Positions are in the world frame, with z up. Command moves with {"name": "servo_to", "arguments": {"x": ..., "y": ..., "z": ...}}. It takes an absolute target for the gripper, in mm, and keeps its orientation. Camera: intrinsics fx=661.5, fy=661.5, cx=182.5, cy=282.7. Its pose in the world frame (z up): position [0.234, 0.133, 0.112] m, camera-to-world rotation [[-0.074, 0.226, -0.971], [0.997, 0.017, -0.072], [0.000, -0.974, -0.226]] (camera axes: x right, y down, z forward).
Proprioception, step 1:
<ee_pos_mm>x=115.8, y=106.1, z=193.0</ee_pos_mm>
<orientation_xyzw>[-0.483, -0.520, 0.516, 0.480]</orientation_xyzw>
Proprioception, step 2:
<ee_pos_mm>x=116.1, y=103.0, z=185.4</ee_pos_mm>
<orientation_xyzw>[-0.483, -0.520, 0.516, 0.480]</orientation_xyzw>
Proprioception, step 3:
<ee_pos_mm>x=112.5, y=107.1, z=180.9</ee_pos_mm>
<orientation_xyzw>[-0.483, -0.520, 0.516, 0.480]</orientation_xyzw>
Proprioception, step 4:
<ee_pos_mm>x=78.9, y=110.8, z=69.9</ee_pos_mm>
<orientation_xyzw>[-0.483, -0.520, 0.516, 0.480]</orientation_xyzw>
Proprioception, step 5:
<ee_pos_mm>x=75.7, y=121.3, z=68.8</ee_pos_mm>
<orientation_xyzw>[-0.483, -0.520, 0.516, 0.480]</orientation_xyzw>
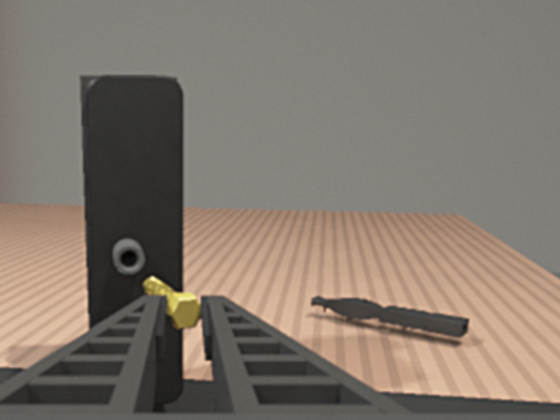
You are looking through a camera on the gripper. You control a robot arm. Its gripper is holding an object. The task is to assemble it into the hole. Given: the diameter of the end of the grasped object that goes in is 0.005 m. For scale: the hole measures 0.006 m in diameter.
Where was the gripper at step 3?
x=112.5, y=107.1, z=180.9
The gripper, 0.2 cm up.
{"name": "servo_to", "arguments": {"x": 75.7, "y": 121.3, "z": 70.8}}
